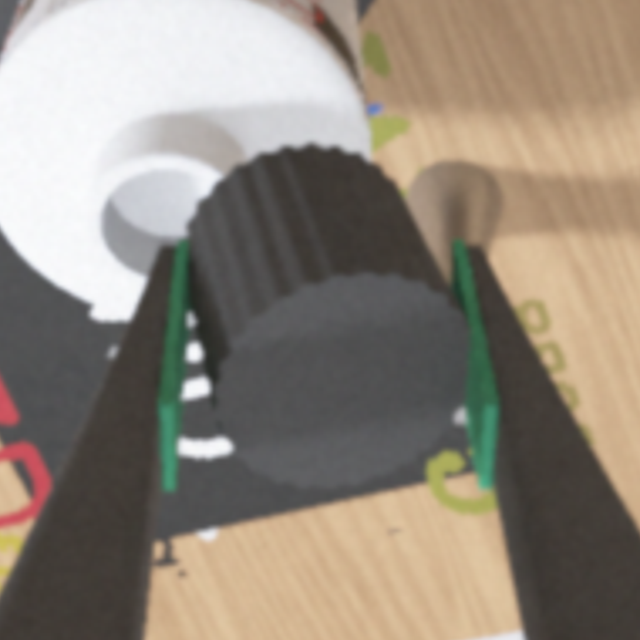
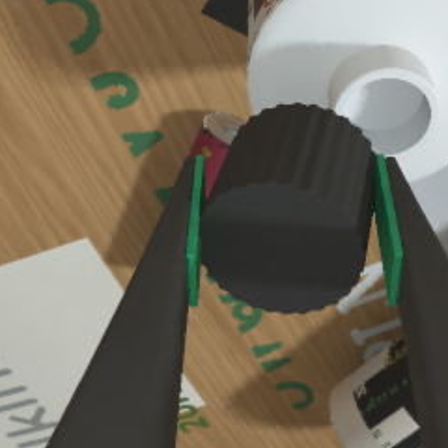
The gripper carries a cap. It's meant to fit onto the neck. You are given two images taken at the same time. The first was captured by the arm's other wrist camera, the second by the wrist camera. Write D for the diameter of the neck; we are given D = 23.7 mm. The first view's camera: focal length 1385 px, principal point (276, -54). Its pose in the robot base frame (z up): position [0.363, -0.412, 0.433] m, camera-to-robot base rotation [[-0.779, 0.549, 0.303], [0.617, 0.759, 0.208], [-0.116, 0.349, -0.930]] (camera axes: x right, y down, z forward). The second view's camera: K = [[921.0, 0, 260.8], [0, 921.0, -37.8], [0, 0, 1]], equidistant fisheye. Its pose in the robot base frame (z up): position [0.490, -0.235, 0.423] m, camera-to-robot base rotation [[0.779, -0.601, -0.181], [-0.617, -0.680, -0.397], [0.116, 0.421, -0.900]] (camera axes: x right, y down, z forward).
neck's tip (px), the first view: (167, 226)
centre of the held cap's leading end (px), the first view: (296, 243)
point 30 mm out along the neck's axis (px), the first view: (150, 373)
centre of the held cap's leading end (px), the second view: (303, 168)
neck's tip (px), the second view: (386, 118)
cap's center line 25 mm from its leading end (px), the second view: (281, 243)
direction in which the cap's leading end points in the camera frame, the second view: [0.20, -0.36, 0.91]
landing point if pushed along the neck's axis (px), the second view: (301, 139)
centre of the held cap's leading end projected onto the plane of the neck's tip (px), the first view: (295, 195)
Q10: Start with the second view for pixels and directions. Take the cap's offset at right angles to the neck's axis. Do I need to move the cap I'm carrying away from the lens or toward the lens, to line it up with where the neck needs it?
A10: I need to move it toward the lens.
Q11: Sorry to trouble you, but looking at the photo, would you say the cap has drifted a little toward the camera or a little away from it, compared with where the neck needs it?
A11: away
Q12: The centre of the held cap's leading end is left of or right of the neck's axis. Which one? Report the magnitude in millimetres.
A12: left, 19 mm
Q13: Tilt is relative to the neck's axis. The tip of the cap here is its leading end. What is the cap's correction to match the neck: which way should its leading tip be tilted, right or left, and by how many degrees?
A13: Left, 11 degrees
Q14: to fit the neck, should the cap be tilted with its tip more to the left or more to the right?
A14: left
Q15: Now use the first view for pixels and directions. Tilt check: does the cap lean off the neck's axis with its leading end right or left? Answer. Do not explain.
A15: left
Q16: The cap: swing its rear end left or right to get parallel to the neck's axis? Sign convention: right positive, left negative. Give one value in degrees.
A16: -11
